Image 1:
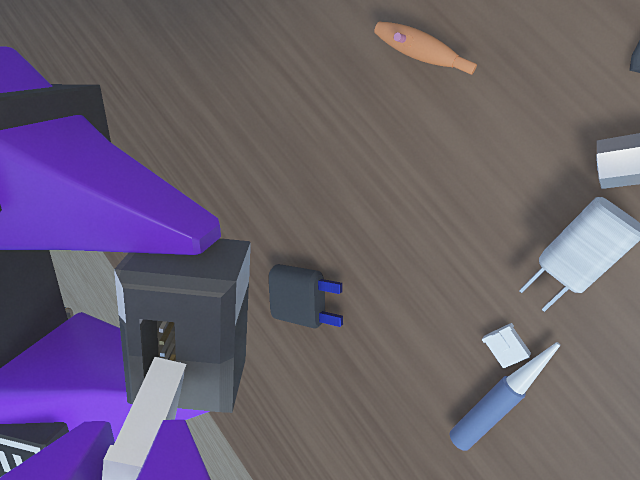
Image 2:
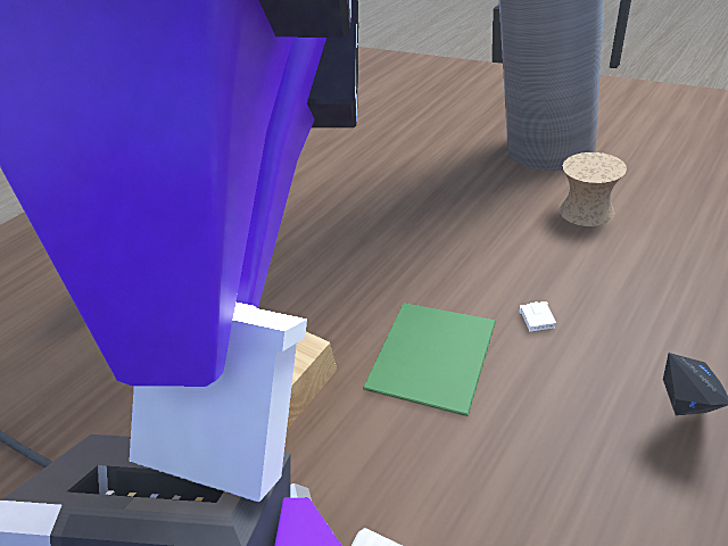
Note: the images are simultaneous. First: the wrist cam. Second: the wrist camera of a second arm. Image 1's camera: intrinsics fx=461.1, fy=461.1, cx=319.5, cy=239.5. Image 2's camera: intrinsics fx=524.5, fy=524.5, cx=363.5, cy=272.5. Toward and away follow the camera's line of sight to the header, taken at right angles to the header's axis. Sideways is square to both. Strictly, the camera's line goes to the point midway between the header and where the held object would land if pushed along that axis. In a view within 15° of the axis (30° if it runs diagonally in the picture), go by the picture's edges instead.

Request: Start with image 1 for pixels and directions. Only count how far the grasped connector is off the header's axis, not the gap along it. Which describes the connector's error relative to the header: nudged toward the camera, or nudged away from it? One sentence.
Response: It's nudged away from the camera.

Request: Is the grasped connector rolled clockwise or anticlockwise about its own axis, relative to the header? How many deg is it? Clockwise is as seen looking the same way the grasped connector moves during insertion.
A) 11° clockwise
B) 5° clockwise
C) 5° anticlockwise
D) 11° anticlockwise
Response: A

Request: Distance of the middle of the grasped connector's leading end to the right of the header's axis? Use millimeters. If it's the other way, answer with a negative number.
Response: 3

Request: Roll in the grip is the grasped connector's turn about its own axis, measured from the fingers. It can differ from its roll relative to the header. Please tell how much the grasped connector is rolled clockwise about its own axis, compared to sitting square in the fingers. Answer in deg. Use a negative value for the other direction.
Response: 16

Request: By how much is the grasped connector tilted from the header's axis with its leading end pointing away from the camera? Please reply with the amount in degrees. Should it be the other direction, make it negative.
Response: -6

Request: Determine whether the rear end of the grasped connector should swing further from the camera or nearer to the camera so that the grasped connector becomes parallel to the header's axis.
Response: nearer

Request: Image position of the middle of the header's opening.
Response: (159, 360)

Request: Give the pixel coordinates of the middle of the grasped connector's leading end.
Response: (165, 390)

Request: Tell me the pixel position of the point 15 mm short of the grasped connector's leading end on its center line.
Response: (130, 476)

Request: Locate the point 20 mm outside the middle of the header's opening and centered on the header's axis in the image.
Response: (105, 466)

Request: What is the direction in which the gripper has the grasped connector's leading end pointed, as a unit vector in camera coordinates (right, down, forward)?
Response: [0.04, -0.52, 0.85]

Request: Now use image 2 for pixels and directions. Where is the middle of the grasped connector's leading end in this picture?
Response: (205, 471)

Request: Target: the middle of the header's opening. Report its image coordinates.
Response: (153, 482)

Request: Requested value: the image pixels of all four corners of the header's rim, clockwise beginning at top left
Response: (66, 491), (97, 465), (234, 474), (216, 502)

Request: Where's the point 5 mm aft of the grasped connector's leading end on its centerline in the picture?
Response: (209, 428)

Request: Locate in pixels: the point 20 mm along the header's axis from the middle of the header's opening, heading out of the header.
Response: (145, 299)

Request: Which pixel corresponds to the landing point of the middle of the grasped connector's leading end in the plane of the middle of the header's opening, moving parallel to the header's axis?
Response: (205, 480)

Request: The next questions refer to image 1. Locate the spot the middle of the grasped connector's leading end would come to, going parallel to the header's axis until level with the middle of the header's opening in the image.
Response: (167, 386)
